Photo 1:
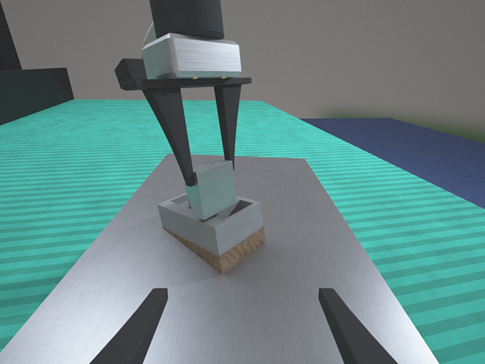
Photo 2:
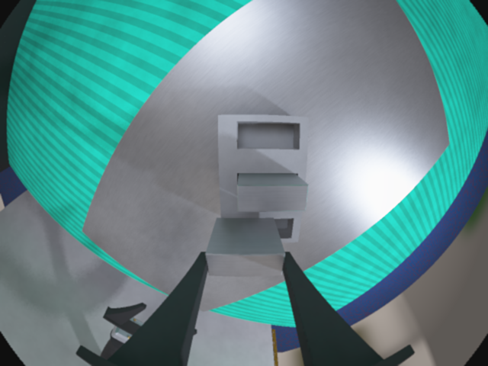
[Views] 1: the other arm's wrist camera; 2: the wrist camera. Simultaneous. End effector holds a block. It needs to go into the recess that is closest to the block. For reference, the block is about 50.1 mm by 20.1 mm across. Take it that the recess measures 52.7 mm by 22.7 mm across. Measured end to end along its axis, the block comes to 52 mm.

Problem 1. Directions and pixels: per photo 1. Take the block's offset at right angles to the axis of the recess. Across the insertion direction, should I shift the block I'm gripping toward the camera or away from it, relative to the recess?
I should shift it away from the camera.
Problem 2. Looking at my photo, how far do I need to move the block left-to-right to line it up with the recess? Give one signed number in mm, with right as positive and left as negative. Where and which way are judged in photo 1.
+18.8 mm
